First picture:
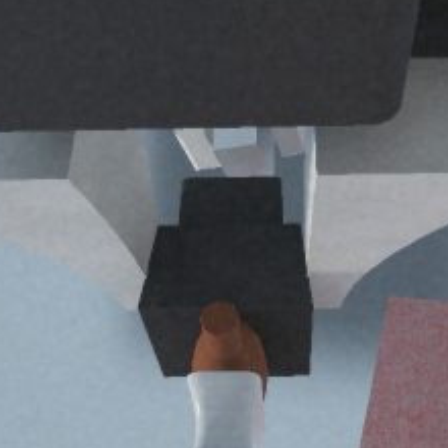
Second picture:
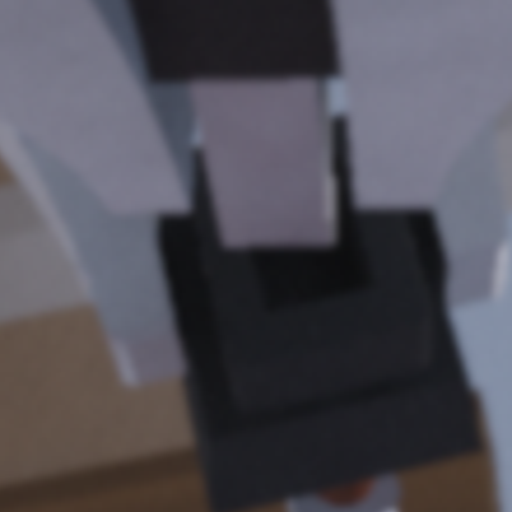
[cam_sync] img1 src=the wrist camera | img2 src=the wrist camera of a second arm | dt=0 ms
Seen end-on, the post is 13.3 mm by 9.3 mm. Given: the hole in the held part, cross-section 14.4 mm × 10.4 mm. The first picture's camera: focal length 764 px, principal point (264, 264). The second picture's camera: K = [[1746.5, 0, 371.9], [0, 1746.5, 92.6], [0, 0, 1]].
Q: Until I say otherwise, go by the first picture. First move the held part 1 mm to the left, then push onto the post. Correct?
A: No. That move goes the wrong way. Turn the held part 14° anticlockwise, as seen from its rear end. Move the held part 1 mm to the right. Then slide it straight on.
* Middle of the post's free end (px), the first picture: (244, 166)
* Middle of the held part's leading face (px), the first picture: (235, 210)
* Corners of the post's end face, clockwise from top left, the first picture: (212, 150), (256, 143), (273, 181), (232, 187)
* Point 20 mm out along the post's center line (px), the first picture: (241, 247)
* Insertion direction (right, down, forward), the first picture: [0.01, -0.86, 0.50]
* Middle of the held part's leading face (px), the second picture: (302, 231)
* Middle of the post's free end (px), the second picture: (279, 177)
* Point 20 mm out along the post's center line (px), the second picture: (293, 273)
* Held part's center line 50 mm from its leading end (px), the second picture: (321, 418)
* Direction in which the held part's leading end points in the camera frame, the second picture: [-0.01, -0.51, -0.86]
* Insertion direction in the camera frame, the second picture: [-0.02, -0.52, -0.86]
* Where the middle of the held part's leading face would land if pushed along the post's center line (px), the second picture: (295, 175)
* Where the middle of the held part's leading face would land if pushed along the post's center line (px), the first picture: (237, 167)
